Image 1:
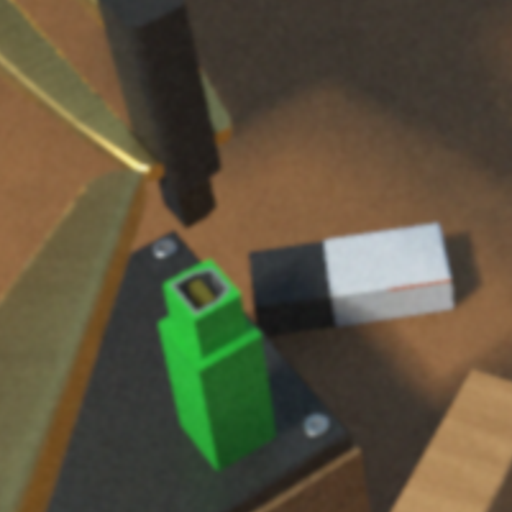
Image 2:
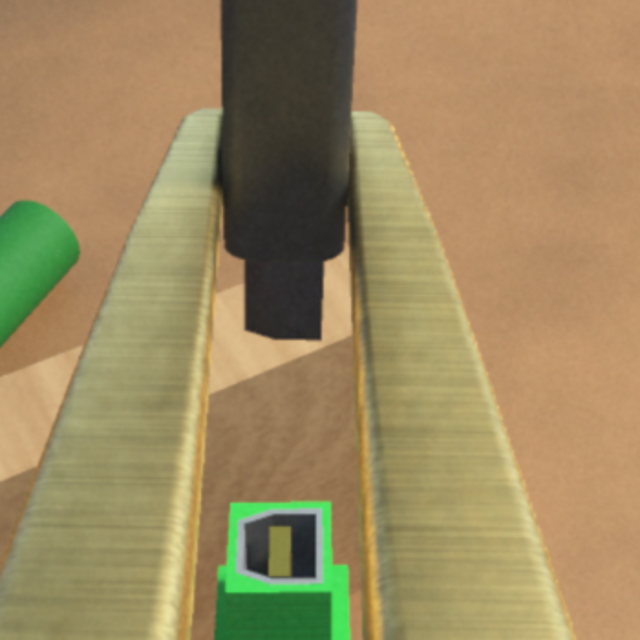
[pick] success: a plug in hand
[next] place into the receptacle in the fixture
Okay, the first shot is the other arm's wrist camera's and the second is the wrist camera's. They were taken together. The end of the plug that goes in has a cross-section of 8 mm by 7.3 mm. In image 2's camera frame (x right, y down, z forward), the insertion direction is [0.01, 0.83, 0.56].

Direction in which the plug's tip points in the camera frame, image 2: [-0.03, 0.81, 0.58]
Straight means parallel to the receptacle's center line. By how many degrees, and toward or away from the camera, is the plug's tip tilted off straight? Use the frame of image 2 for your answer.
2 degrees, away from the camera.
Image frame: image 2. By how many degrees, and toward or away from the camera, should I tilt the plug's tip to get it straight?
2 degrees, toward the camera.
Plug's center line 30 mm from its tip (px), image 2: (288, 49)
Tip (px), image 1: (192, 208)
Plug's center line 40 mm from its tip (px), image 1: (152, 48)
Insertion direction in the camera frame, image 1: [-0.04, 0.67, 0.74]
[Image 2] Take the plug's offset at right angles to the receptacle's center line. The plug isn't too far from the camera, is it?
Yes, it is.
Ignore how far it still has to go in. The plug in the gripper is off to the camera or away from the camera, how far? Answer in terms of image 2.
Away from the camera, 4 mm.
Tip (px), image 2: (283, 312)
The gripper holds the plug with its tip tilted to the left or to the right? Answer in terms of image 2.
The tip is tilted to the left.
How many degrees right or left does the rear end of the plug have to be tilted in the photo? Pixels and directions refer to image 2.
2° left.
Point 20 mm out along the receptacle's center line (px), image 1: (189, 223)
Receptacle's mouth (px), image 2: (279, 545)
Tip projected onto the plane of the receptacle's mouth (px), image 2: (288, 513)
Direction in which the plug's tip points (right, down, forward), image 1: [0.00, 0.67, 0.74]
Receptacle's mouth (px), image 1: (202, 289)
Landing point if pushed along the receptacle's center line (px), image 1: (210, 304)
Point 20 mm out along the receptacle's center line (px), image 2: (275, 409)
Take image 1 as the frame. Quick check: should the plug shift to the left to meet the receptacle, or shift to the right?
It should shift to the left.
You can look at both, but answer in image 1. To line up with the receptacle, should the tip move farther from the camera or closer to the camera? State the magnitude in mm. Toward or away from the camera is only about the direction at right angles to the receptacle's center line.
Farther, 4 mm
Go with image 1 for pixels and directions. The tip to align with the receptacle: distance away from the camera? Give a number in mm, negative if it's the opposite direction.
4
